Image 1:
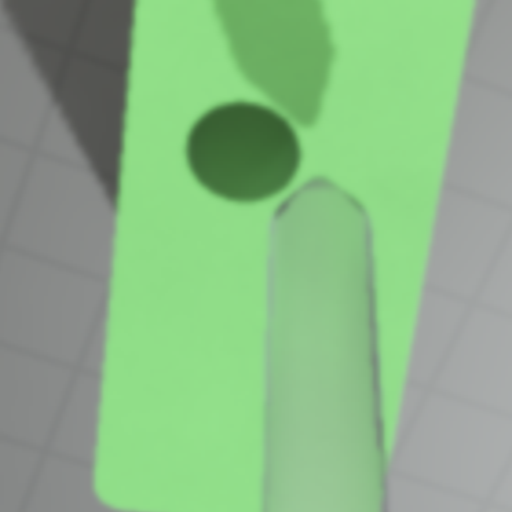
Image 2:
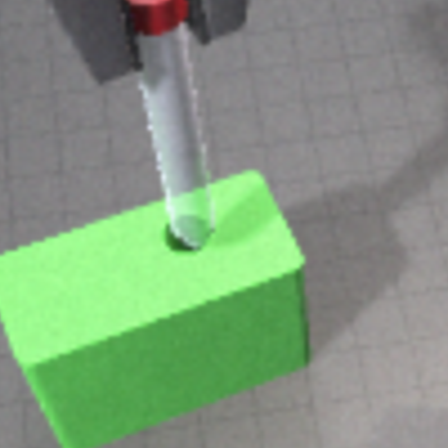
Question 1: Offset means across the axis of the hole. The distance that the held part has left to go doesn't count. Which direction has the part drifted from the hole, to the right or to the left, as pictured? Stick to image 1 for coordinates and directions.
It has drifted to the right.
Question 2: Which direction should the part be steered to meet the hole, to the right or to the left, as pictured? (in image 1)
It should be steered to the left.
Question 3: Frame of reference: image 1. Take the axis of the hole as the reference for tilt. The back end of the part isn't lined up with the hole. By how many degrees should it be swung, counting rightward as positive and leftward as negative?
-3°
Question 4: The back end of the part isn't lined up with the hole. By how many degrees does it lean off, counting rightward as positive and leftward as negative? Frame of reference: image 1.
+3°
